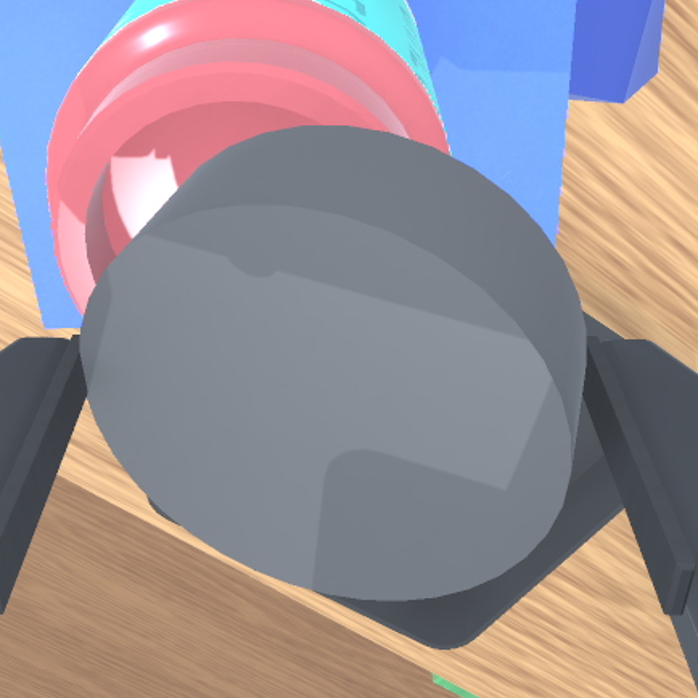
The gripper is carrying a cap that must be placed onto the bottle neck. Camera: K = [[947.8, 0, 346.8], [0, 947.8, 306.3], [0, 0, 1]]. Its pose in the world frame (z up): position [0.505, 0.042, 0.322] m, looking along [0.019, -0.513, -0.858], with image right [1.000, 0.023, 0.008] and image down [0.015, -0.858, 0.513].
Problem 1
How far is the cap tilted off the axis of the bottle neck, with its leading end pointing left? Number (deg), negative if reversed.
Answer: -16.3
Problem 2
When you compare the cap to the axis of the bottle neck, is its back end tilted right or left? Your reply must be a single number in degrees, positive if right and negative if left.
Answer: -16.3
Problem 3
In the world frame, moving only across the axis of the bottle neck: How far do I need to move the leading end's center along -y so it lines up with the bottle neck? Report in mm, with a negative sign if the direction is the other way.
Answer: -3.1
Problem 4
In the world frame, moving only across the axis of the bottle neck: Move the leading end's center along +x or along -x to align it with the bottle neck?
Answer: -x
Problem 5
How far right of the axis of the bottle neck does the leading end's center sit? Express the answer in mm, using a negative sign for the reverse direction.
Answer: 13.4
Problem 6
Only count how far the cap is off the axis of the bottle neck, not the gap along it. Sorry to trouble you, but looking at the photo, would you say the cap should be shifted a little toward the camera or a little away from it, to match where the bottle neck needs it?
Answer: toward
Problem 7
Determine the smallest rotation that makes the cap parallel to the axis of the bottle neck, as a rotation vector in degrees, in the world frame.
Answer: [-5, 17, 0]
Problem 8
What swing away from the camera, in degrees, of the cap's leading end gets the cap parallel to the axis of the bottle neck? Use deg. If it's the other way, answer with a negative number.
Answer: 6.6
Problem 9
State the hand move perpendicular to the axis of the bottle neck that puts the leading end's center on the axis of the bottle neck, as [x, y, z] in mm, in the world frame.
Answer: [-13.2, 3.1, 0.0]
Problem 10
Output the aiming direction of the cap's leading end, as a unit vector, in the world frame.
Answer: [0.29, 0.09, -0.95]
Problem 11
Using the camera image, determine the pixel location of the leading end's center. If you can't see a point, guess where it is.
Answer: [356, 332]
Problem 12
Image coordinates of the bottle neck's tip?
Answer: [243, 252]
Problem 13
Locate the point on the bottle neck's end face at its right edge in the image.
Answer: [424, 266]
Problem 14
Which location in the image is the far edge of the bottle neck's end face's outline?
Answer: [237, 399]
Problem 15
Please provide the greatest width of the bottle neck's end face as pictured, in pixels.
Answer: 369 px
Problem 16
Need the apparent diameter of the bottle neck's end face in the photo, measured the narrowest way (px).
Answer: 323 px
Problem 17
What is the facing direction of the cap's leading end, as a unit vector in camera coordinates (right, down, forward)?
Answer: [0.28, -0.56, 0.78]
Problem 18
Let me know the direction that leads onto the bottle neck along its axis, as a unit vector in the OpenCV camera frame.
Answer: [-0.01, -0.51, 0.86]
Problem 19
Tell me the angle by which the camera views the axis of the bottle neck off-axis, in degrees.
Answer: 28.1°
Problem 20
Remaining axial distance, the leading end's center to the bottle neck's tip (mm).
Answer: 12.1 mm
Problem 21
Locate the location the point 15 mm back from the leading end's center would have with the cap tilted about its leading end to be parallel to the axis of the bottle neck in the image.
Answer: [359, 417]
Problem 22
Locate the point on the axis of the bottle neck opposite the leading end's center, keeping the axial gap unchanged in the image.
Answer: [233, 305]
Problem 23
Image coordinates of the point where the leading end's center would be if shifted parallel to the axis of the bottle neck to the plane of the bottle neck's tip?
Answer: [355, 277]
